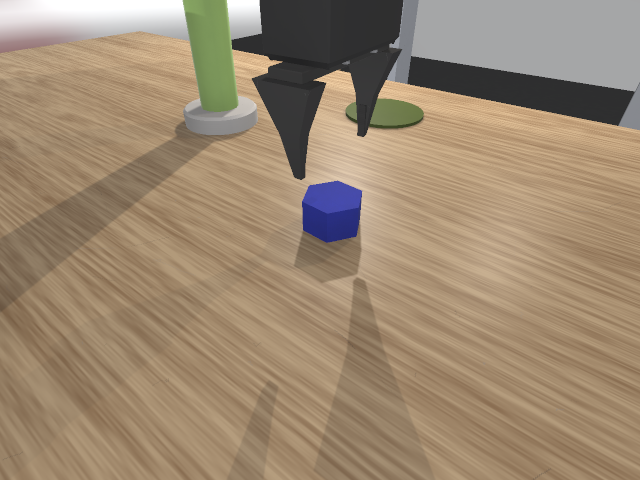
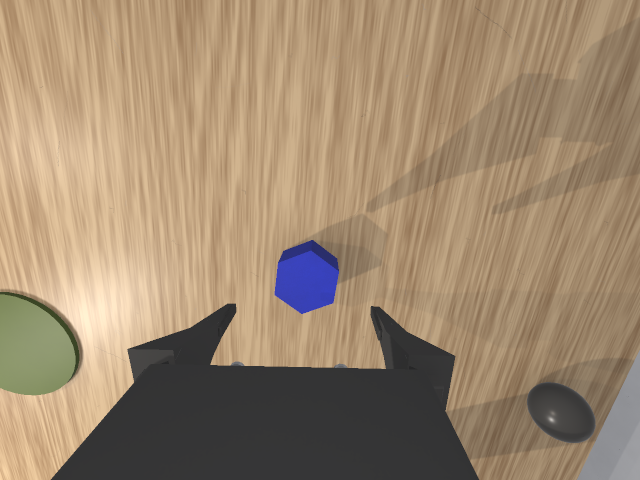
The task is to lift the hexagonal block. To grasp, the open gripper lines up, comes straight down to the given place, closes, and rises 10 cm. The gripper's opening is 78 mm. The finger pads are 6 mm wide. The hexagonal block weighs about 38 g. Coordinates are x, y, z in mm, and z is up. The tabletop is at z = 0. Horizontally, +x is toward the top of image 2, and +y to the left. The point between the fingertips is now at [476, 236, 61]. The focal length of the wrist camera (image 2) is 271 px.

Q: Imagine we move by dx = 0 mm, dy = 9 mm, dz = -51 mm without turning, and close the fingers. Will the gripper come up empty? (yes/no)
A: no

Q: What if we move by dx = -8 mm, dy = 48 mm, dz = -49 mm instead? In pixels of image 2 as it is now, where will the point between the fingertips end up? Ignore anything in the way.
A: [245, 284]

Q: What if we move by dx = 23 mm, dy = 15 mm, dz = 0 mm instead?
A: [275, 272]

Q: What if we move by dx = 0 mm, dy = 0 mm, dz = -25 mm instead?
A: [305, 289]

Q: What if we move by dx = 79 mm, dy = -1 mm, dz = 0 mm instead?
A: [303, 167]

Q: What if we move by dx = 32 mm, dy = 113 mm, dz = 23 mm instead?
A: [58, 272]

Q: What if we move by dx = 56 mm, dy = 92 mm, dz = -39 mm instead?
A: [168, 203]

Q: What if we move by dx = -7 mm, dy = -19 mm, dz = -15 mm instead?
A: [335, 306]

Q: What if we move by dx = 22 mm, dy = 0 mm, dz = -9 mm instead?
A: [303, 268]
